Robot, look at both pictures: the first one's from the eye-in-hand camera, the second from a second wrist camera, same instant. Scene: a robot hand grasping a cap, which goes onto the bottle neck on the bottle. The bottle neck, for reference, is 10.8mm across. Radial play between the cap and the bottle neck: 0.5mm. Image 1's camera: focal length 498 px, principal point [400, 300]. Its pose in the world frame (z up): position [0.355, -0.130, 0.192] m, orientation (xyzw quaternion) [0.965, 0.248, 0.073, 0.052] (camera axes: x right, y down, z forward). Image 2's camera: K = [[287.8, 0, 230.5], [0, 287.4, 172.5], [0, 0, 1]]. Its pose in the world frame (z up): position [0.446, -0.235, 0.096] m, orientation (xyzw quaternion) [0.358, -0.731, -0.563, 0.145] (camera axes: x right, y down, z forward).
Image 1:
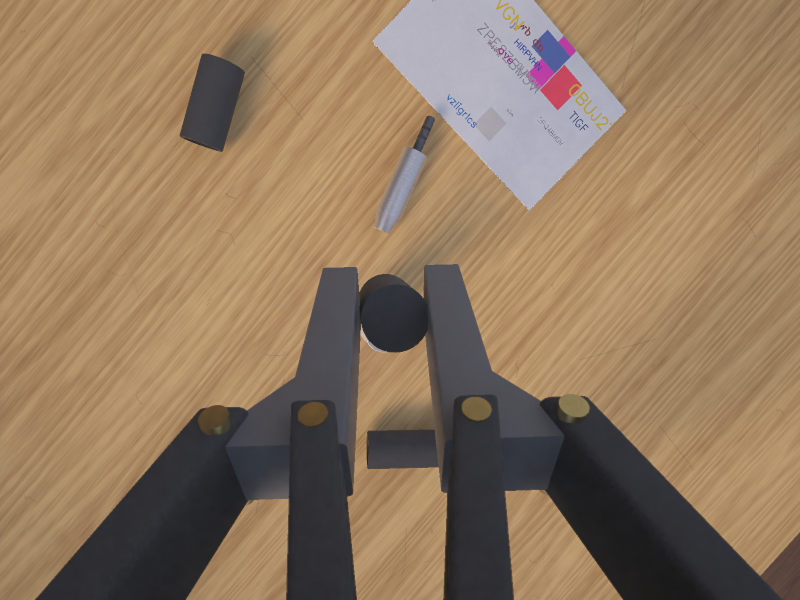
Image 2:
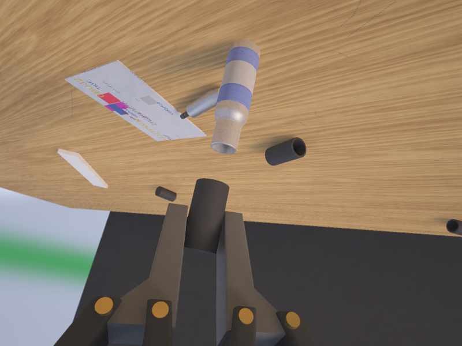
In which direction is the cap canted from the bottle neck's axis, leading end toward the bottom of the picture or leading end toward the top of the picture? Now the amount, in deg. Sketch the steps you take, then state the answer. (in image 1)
Leading end at [385, 301]
20 mm back along its center line: [392, 312]
If it were straight, that would be at [392, 313]
The difference has a component of 0.5 px toward the top of the picture
At about 4.38 px/mm, that's 0.5 / 4.38 = 0.1 mm
Its rear end leans asin(0.1 / 20) = 0° that way
=> 0°
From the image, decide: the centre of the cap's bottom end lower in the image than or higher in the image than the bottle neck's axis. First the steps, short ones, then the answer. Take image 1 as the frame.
Leading end at [385, 301], bottle neck at [384, 334]
Gap along the axis ≈ 12.1 mm
Pushed straight on, it lands at [381, 295]
Its miss has a component of 39.2 px toward the top of the picture
Scale that way ≈ 3.4 px/mm
Offset = 39.2 / 3.4 = 11.5 mm
=> Higher
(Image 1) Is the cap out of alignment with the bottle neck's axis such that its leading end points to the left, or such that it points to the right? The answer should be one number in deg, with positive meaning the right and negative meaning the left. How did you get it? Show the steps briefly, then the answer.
Leading end at [385, 301]
20 mm back along its center line: [392, 312]
If it were straight, that would be at [392, 313]
The difference has a component of 0.8 px to the left
At about 4.42 px/mm, that's 0.8 / 4.42 = 0.2 mm
Its rear end leans asin(0.2 / 20) = 1° that way, so its leading end points to the right
=> 1
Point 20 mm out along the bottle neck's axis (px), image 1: [390, 350]
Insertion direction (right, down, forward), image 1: [-0.11, -0.14, 0.98]
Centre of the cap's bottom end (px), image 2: [212, 184]
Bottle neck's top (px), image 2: [223, 148]
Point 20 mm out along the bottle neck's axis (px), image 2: [212, 195]
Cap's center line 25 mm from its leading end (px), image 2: [200, 242]
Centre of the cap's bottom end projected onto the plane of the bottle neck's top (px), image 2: [218, 158]
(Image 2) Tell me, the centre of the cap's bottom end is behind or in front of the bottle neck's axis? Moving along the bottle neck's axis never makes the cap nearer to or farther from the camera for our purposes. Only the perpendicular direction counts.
Behind
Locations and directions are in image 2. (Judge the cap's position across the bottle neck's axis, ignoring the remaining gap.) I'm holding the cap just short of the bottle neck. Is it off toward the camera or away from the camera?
It's off away from the camera.
